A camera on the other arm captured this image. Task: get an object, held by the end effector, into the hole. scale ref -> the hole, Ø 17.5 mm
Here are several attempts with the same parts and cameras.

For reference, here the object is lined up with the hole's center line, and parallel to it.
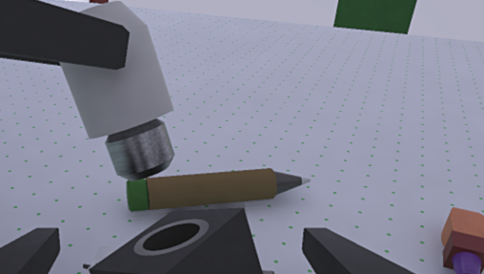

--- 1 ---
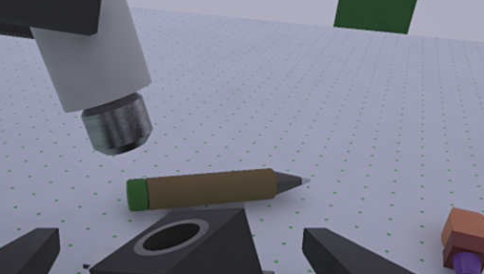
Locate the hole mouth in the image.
[171, 236]
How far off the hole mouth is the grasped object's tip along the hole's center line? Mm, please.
28.3 mm

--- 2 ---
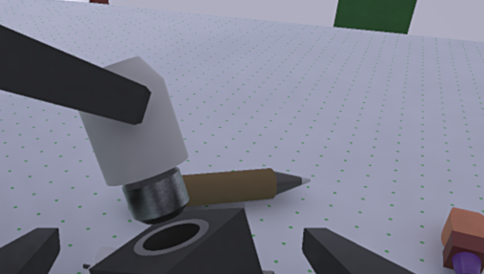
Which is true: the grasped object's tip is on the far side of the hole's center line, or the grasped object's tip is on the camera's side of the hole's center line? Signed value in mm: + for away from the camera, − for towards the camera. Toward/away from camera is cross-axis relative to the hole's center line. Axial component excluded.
0.1
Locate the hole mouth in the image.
[171, 236]
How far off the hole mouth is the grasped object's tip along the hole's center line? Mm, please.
6.7 mm

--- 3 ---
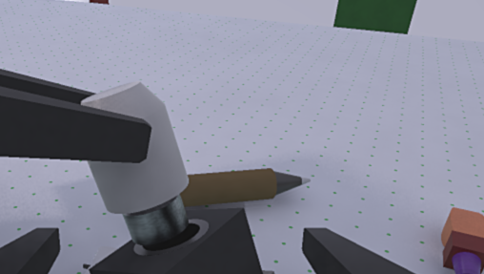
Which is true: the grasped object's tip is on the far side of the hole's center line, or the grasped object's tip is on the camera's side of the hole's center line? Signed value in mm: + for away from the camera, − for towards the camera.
-1.0
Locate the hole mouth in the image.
[171, 236]
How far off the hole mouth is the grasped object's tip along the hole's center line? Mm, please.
1.0 mm

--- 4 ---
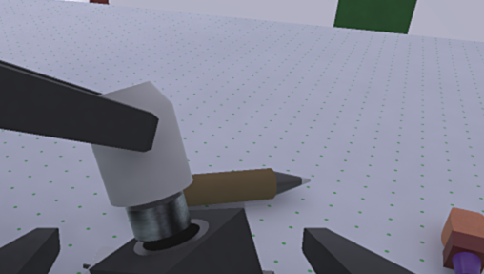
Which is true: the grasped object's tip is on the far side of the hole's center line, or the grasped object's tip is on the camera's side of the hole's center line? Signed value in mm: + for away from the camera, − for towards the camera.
0.0
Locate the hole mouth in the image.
[171, 236]
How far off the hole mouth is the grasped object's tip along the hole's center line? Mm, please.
0.7 mm

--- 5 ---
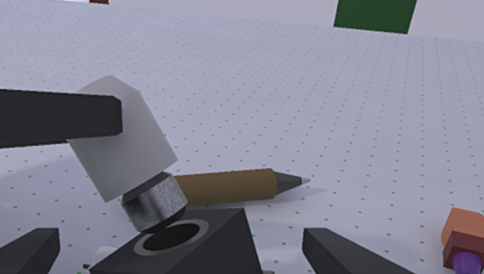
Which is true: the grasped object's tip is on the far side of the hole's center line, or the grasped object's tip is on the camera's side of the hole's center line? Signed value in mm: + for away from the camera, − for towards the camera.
0.0
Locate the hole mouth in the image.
[171, 236]
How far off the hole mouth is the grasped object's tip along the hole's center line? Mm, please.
4.2 mm

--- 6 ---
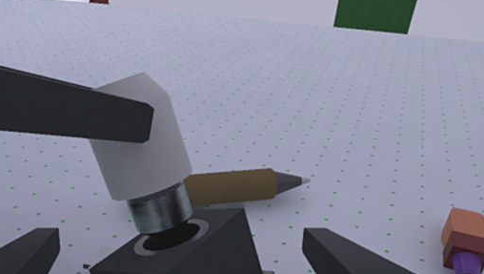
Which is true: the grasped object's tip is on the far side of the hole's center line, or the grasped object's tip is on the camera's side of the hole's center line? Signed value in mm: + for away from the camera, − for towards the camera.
0.0
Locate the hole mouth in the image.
[171, 236]
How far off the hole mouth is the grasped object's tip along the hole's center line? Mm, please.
2.8 mm
